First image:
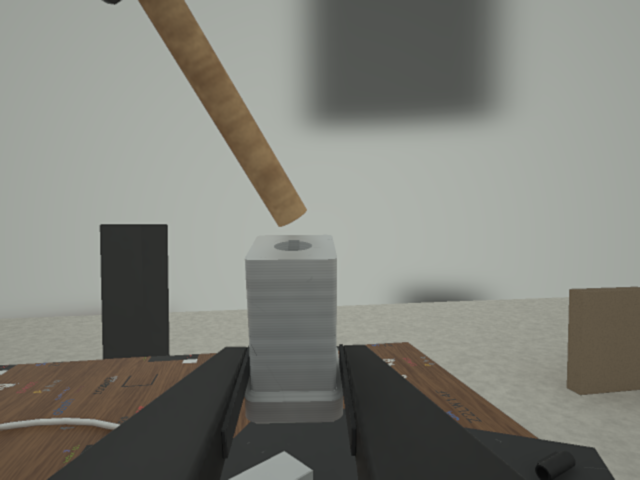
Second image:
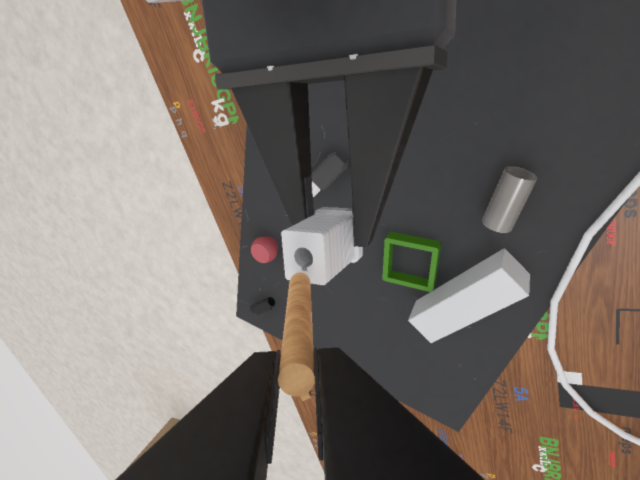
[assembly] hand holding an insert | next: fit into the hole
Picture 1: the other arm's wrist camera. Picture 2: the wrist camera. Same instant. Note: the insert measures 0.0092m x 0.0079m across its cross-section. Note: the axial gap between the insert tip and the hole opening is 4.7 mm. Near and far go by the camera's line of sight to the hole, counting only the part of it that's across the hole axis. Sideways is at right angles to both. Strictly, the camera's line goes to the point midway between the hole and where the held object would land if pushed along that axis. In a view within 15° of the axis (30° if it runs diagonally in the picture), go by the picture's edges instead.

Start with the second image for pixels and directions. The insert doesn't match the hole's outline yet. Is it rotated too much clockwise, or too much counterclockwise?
It's rotated too much counterclockwise.
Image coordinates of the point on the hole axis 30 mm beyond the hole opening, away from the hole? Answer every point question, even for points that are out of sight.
(258, 288)
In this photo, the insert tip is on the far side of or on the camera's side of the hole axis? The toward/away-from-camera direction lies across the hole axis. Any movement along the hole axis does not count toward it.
far side
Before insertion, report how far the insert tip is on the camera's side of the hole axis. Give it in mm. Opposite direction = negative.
-5
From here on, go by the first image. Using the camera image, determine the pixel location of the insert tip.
(292, 217)
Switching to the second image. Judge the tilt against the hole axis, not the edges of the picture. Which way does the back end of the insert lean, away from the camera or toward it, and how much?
Toward the camera, 26 degrees.
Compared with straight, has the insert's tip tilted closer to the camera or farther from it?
Farther from the camera.
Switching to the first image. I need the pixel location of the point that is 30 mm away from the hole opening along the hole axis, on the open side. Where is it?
(290, 100)
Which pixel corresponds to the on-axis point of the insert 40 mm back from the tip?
(193, 54)
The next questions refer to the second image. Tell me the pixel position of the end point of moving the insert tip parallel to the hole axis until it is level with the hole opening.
(305, 277)
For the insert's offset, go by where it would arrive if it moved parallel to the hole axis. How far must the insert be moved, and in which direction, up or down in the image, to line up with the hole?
7 mm up
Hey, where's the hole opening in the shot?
(303, 257)
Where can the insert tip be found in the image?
(299, 282)
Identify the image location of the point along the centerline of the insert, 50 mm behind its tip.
(297, 345)
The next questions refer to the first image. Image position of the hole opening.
(293, 245)
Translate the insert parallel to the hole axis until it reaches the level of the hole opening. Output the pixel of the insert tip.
(293, 236)
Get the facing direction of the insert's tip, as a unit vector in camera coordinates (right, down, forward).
[0.49, 0.82, 0.30]
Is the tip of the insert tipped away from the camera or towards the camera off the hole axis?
away
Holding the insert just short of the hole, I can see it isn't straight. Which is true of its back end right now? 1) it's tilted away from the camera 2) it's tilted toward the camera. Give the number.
2
